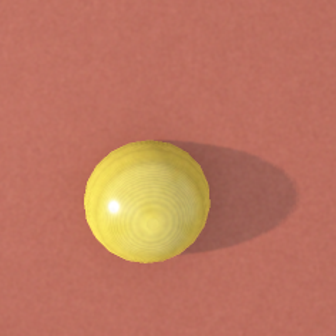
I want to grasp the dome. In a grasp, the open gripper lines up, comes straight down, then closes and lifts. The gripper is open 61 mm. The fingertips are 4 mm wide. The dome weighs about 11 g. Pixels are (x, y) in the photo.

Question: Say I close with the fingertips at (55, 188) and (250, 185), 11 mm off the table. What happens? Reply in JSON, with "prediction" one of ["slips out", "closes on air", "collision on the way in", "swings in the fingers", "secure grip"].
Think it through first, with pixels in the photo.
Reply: Way in: clear.
The fingers overlap it by 8 mm from their tips.
They meet a corner or a slope.
That's too steep for friction to hold.
Answer: {"prediction": "slips out"}
